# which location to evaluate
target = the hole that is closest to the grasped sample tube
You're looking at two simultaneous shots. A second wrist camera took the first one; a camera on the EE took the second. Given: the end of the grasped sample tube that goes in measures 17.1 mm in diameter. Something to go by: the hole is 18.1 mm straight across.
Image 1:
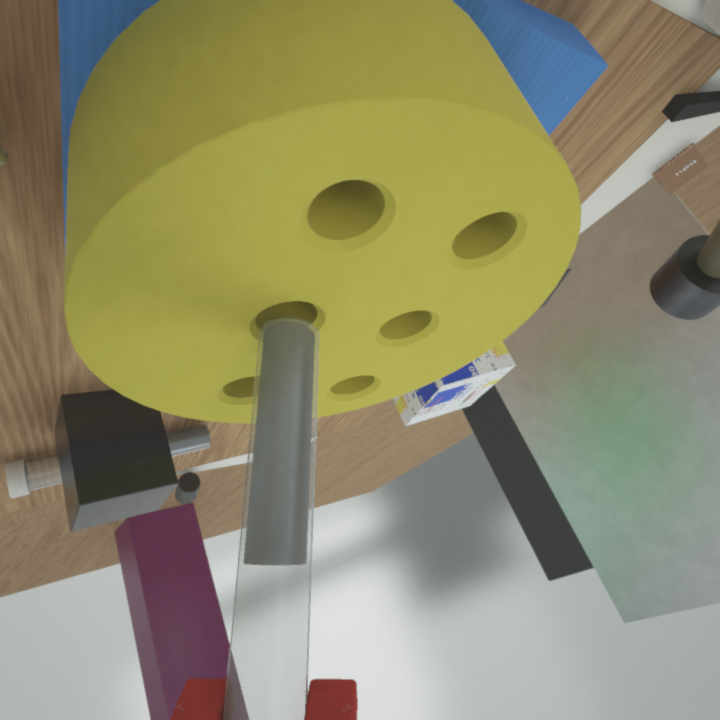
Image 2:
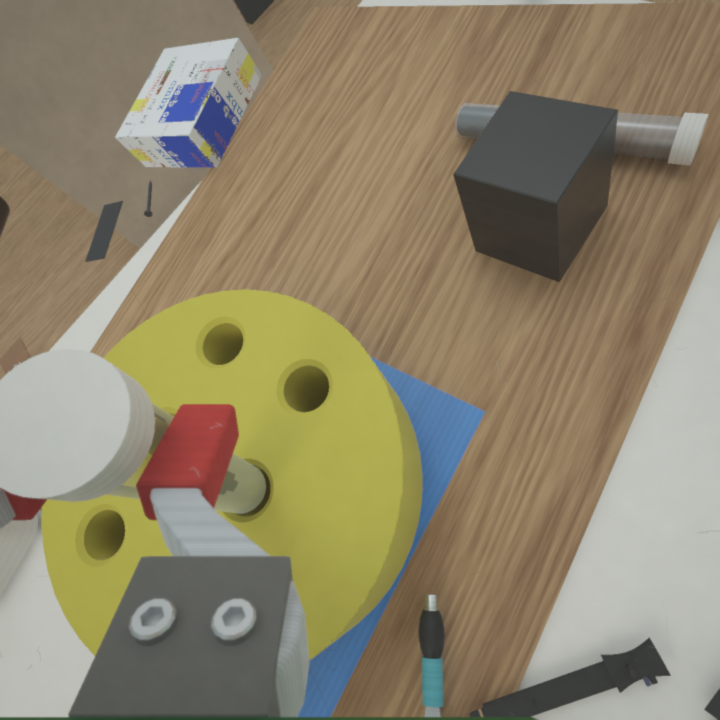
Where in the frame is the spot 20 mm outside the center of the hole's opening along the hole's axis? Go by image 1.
(301, 385)

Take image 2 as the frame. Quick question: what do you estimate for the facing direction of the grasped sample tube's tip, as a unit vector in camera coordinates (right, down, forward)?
[0.00, 0.33, 0.94]

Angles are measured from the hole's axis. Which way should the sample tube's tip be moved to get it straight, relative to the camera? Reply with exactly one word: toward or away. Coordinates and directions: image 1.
away

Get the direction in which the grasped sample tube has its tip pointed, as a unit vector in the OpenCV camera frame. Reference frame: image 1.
[-0.01, -0.90, 0.43]

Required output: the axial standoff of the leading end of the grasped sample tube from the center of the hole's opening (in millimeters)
2

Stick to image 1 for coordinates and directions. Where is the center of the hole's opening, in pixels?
(288, 324)

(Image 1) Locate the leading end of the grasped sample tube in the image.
(289, 330)

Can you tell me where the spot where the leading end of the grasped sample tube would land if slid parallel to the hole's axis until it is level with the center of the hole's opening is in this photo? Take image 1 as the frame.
(288, 324)

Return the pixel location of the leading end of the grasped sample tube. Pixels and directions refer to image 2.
(242, 488)

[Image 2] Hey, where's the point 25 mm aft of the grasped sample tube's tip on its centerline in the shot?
(223, 481)

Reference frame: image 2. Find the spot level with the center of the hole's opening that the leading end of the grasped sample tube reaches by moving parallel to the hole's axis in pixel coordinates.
(244, 488)

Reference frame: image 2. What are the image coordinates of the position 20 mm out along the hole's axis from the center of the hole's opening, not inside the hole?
(216, 486)

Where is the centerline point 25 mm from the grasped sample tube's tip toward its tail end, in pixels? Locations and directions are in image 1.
(284, 412)

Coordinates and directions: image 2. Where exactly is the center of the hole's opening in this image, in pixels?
(244, 489)

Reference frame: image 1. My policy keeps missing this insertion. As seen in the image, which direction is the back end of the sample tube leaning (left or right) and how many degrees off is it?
Left, 14 degrees

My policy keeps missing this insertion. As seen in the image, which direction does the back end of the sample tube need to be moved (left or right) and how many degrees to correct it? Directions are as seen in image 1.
Right, 14 degrees

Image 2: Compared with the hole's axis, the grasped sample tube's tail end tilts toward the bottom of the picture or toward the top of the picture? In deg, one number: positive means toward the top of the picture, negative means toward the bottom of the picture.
3

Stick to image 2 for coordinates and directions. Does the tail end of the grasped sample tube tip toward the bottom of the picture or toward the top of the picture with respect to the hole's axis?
Up
